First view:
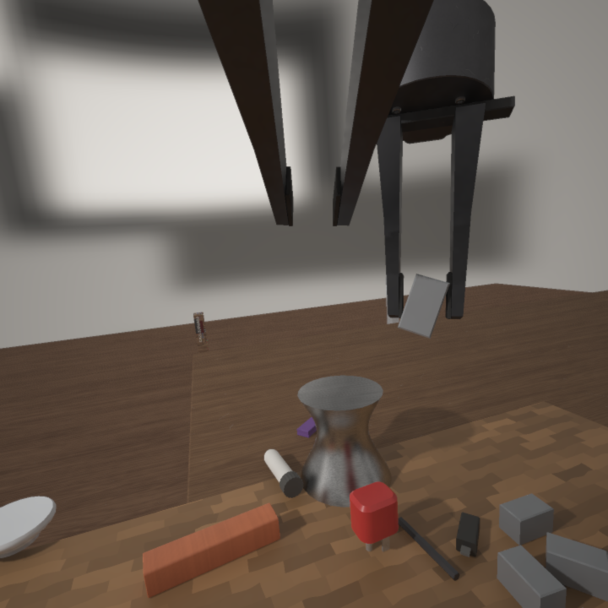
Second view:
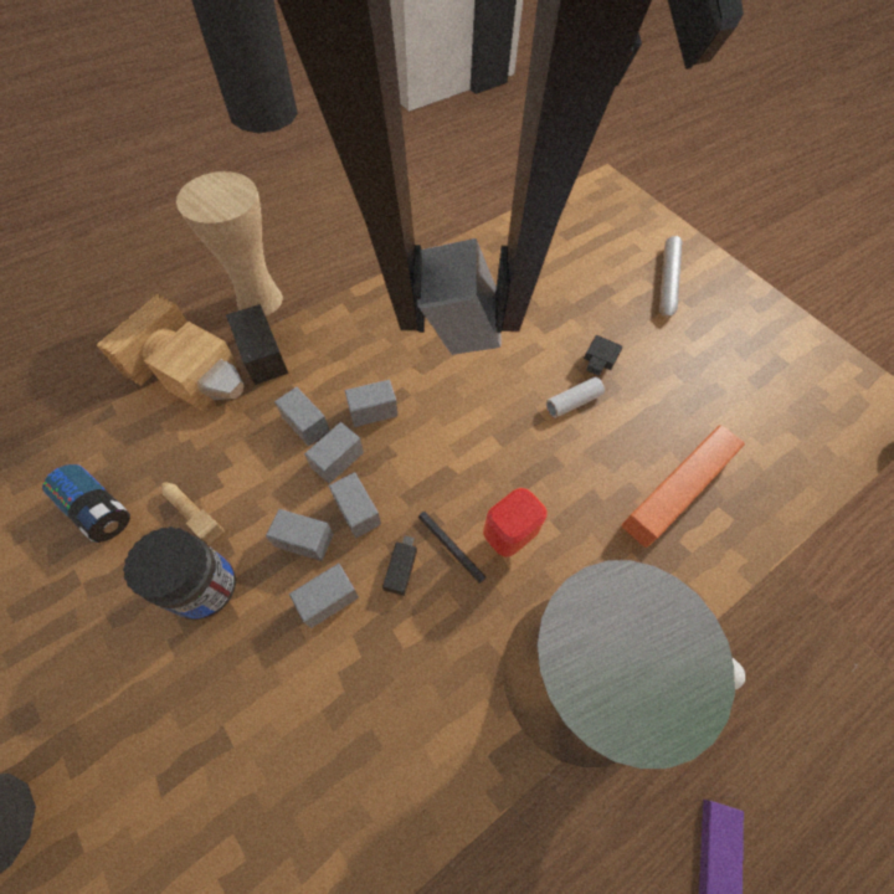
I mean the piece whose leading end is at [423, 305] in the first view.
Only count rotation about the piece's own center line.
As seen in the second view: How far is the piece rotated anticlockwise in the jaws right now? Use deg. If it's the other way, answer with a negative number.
18
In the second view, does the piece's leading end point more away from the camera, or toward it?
Away
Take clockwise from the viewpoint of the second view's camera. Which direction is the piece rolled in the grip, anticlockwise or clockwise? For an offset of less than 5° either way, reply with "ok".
Anticlockwise
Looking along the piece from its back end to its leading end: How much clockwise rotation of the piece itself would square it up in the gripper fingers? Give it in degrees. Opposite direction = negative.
18
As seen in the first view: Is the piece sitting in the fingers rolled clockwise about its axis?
Yes
